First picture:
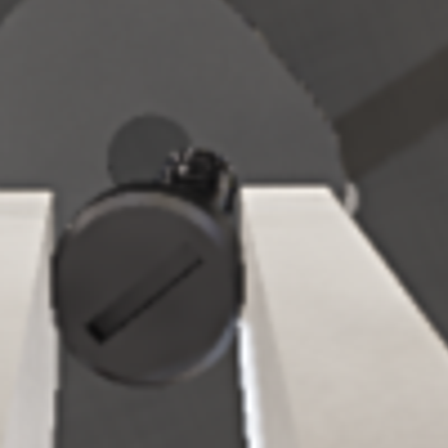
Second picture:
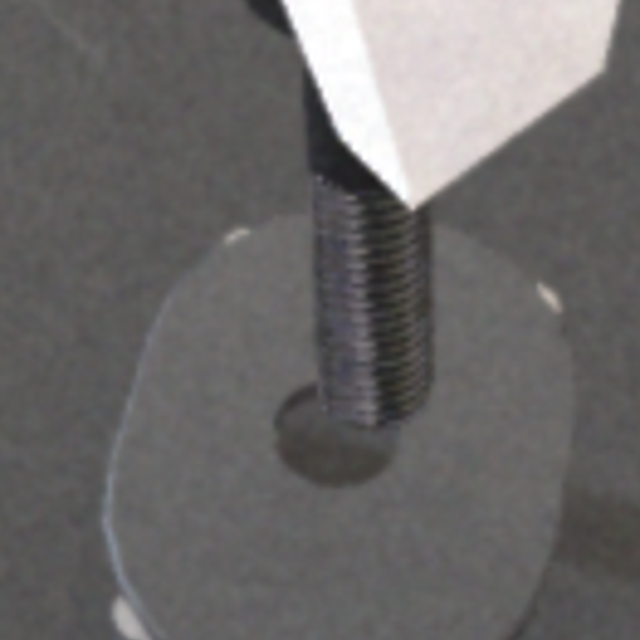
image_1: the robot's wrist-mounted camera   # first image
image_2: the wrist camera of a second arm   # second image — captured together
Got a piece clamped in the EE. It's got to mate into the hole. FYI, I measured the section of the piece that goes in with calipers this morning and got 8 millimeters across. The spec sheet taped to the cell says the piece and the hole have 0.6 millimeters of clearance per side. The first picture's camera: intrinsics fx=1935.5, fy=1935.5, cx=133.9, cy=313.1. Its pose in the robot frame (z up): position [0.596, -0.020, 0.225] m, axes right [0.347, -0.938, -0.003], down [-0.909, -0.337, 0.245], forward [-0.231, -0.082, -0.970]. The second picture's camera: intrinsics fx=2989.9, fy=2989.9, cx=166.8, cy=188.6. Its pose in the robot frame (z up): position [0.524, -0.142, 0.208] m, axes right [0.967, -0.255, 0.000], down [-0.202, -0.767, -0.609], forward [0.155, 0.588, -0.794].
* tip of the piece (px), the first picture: (197, 186)
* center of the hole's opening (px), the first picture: (151, 158)
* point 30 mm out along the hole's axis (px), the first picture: (152, 215)
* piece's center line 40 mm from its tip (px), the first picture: (150, 278)
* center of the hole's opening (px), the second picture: (336, 433)
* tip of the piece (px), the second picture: (375, 388)
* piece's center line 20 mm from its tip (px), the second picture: (369, 186)
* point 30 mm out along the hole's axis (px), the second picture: (357, 176)
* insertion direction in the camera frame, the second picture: [0.00, 0.61, 0.79]
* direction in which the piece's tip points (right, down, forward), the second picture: [0.07, 0.68, 0.73]
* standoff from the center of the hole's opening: 11.9 mm
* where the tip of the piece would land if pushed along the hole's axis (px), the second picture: (366, 481)
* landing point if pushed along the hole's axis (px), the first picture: (194, 165)

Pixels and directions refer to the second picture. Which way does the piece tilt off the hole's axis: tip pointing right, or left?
right

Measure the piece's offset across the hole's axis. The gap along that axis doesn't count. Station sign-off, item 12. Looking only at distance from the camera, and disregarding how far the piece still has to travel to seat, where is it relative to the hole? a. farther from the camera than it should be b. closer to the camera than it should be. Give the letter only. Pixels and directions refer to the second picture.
b

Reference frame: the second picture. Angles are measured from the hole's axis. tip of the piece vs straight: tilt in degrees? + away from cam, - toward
-5°

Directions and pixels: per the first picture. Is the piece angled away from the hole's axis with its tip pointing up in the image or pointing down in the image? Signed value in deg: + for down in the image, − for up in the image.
0
